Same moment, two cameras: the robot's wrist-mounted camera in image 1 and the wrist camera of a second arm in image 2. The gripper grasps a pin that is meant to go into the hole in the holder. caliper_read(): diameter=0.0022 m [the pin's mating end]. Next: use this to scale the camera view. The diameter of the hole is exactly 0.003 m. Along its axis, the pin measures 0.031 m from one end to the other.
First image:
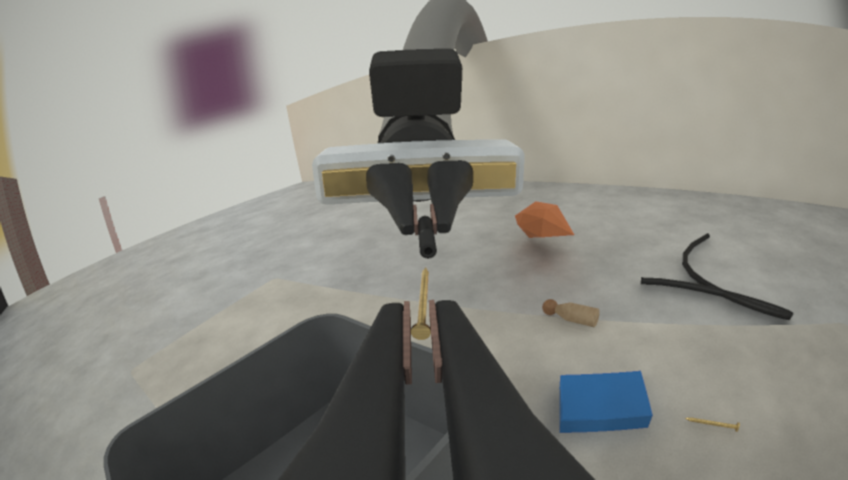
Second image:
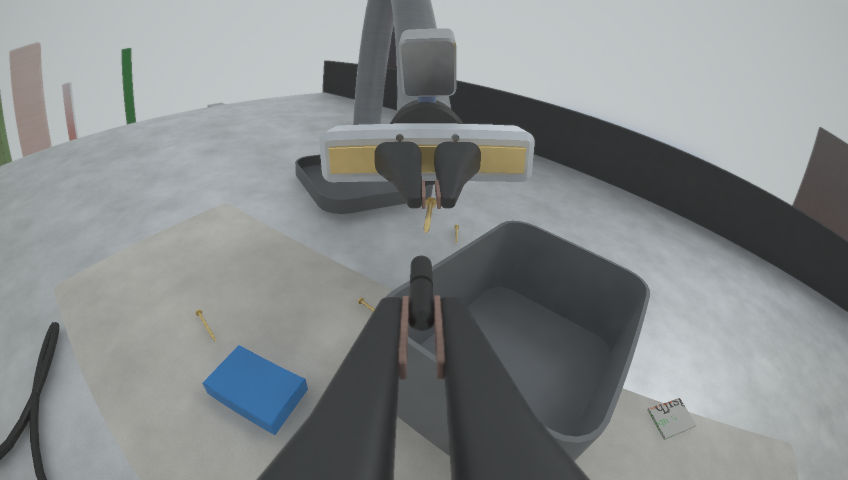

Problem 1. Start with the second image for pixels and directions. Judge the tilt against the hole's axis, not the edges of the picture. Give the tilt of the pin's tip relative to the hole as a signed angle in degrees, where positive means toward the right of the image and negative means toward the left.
-5°

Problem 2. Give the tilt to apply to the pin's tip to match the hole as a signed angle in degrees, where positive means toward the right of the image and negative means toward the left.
+5°

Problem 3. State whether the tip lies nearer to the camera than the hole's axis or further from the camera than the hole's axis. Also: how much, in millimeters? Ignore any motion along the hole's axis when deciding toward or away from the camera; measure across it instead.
nearer, 2.8 mm
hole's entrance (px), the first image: (428, 251)
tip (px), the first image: (425, 267)
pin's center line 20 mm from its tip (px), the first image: (422, 305)
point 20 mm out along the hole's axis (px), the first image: (431, 281)
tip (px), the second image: (425, 233)
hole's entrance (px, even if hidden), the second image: (421, 264)
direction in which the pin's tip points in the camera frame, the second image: [-0.07, 0.41, -0.91]
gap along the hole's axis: 16.2 mm
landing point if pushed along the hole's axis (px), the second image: (426, 255)
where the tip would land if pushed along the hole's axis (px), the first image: (423, 244)

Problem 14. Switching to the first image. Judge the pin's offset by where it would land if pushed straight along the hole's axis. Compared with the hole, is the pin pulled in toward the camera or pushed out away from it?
Pulled in

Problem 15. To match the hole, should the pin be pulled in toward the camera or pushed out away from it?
Pushed out
